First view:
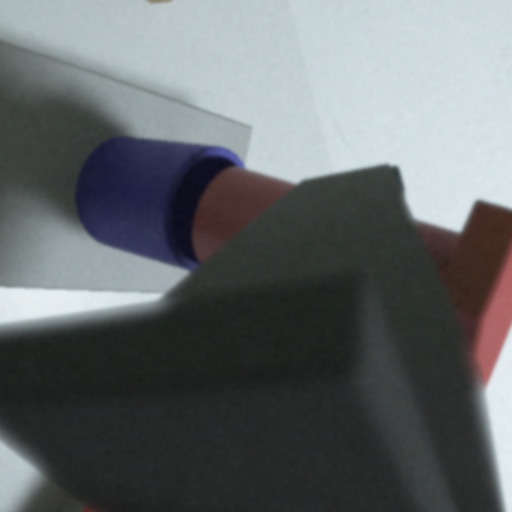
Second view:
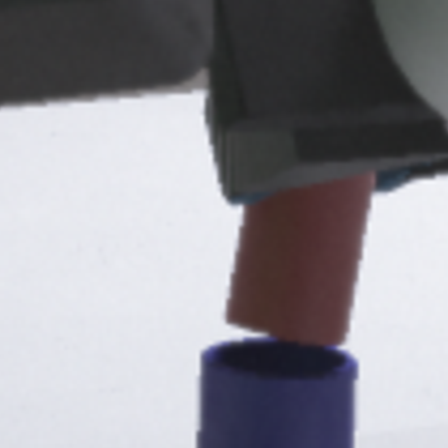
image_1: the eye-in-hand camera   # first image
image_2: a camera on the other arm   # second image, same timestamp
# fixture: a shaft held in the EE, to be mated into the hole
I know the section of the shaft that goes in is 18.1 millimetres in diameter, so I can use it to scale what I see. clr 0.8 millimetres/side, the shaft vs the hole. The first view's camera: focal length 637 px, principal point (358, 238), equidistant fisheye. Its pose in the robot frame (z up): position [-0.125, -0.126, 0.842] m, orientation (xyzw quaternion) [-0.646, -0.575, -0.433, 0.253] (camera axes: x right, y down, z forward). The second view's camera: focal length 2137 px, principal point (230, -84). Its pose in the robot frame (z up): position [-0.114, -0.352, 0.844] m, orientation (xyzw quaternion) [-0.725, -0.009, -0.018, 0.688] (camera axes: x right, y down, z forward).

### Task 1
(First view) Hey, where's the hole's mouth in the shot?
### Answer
(212, 210)
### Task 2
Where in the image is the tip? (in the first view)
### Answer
(227, 218)
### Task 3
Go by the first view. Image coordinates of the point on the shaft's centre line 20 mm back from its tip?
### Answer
(327, 252)
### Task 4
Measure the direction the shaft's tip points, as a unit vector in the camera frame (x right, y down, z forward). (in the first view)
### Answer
[-0.88, -0.28, 0.38]
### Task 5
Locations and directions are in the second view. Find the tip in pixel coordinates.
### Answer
(285, 330)
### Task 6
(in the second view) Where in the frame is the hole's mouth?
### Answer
(279, 356)
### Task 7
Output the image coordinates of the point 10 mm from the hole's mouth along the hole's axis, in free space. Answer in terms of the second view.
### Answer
(281, 287)
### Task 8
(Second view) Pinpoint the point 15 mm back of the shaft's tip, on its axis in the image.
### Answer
(303, 227)
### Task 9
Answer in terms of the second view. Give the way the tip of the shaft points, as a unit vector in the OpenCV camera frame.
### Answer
[-0.18, 0.98, -0.04]
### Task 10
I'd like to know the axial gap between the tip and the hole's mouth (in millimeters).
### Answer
3.9 mm
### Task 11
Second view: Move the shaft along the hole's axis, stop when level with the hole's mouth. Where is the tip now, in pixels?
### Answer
(284, 357)
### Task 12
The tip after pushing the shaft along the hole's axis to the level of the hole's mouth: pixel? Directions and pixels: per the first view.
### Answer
(211, 214)
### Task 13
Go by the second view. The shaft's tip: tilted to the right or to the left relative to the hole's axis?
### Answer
left
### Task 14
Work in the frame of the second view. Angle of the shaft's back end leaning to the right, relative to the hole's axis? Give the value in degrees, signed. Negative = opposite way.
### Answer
8
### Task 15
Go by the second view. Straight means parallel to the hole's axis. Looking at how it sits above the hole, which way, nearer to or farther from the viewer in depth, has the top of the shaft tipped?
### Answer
Away from the viewer
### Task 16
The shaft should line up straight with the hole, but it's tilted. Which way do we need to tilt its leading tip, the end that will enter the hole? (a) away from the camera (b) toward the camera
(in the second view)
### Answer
a
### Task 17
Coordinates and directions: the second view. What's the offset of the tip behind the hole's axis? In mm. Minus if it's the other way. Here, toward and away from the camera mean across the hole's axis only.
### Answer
-0.3
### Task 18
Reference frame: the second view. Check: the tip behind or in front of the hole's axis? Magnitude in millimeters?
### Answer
in front, 0.3 mm
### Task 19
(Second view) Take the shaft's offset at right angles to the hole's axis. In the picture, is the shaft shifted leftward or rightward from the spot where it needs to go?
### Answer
It's shifted rightward.
